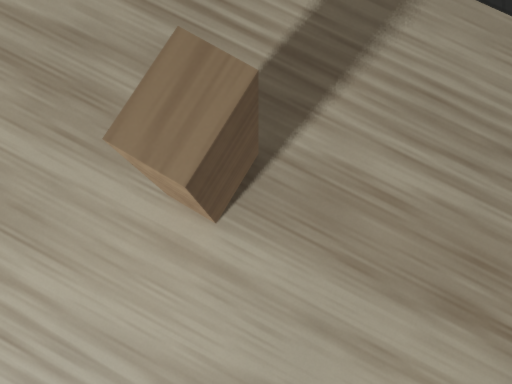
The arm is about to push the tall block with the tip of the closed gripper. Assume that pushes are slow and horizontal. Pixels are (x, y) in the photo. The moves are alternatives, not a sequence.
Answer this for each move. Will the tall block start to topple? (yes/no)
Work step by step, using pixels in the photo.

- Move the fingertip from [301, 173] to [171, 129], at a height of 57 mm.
Center of mass: [201, 148]
The push is 57 mm up, and the edge of the base is 14 mm past the center of mass.
Tipping takes table friction over about 0.2, and most tables have more.
Answer: yes

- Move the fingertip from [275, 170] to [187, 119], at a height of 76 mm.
Center of mass: [201, 148]
The push is 76 mm up, and the edge of the base is 13 mm past the center of mass.
Tipping takes table friction over about 0.2, and most tables have more.
Answer: yes

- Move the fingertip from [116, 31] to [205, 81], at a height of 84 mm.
Center of mass: [201, 148]
The push is 84 mm up, and the edge of the base is 15 mm past the center of mass.
Tipping takes table friction over about 0.2, and most tables have more.
Answer: yes

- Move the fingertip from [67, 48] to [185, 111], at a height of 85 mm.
Center of mass: [201, 148]
The push is 85 mm up, and the edge of the base is 13 mm past the center of mass.
Tipping takes table friction over about 0.2, and most tables have more.
Answer: yes
